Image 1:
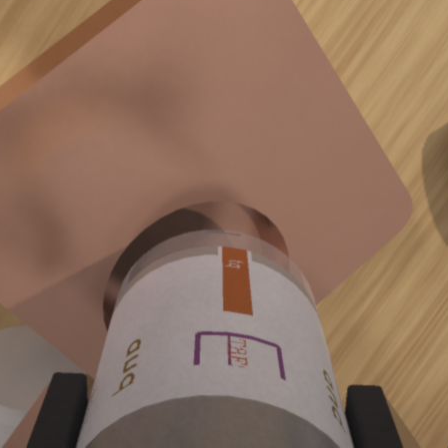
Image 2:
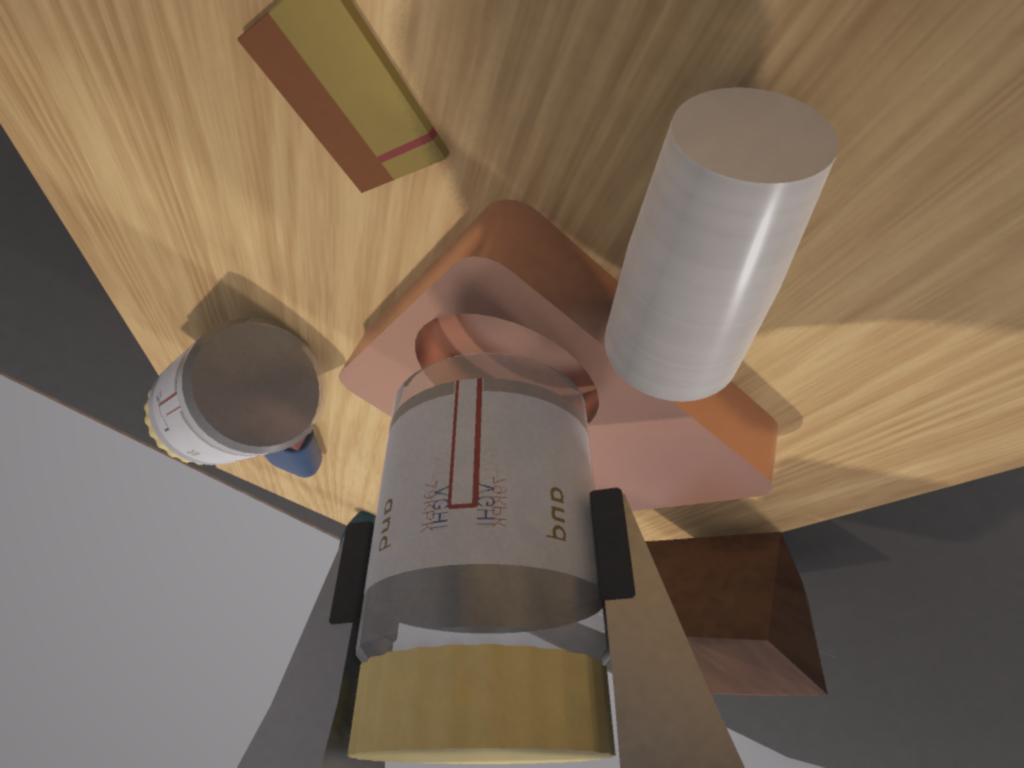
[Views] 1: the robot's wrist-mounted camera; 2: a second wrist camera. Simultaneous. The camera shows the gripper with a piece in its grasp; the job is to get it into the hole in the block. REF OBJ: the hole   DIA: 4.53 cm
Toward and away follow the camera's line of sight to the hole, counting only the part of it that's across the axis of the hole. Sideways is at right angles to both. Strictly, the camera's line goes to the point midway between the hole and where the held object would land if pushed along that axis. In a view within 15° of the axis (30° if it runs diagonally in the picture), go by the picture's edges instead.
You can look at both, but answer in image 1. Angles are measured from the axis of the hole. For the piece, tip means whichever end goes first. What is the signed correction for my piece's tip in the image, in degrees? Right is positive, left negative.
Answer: -18°

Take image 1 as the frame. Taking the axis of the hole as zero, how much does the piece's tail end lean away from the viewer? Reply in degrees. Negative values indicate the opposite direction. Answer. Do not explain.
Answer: -10

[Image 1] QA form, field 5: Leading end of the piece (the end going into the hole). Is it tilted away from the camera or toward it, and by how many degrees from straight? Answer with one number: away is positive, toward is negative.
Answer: 10°
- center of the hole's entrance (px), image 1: [201, 290]
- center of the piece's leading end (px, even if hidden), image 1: [215, 312]
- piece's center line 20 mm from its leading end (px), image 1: [215, 387]
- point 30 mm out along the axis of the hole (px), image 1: [255, 395]
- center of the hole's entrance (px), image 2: [504, 381]
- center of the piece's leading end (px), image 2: [490, 408]
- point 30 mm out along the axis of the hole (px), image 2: [454, 496]
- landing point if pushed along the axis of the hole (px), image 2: [502, 381]
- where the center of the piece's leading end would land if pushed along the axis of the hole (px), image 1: [203, 289]

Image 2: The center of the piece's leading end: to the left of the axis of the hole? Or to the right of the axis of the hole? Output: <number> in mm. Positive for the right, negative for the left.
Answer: -0.4
